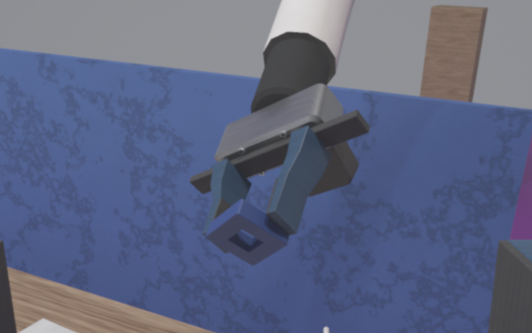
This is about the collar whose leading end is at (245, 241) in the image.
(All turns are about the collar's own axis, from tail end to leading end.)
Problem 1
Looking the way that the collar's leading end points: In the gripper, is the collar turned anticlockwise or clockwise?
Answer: clockwise
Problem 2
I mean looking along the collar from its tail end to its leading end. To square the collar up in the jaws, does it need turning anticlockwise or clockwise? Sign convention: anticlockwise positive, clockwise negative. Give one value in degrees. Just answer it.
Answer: 16
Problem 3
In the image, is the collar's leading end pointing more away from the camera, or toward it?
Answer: toward
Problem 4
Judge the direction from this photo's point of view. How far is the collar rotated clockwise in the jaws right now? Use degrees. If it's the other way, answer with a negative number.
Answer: -16
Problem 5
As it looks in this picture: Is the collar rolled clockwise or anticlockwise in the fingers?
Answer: anticlockwise
